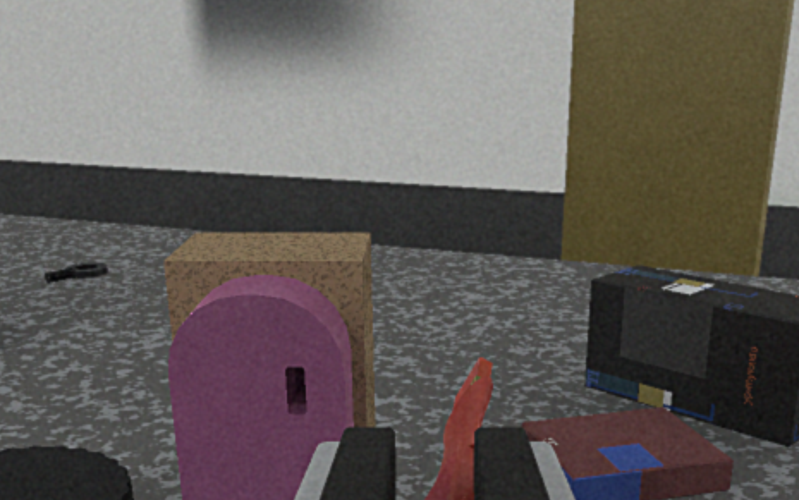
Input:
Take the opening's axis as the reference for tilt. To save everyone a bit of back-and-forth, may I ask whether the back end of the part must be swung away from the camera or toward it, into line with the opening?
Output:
Toward
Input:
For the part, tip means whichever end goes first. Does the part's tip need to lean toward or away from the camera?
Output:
It needs to lean away from the camera.
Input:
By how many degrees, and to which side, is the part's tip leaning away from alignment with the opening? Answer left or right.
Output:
6 degrees, right
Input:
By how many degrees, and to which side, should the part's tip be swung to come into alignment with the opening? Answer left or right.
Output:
6 degrees, left
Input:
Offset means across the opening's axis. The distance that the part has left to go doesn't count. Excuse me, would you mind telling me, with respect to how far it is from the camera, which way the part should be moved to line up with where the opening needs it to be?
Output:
Farther from the camera
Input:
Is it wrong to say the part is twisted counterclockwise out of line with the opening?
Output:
Yes
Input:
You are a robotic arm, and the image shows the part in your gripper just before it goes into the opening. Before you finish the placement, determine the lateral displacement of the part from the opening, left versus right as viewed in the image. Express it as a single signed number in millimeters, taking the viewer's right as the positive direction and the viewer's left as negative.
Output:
+24 mm
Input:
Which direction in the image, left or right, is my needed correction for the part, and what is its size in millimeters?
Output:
Left, 24 mm
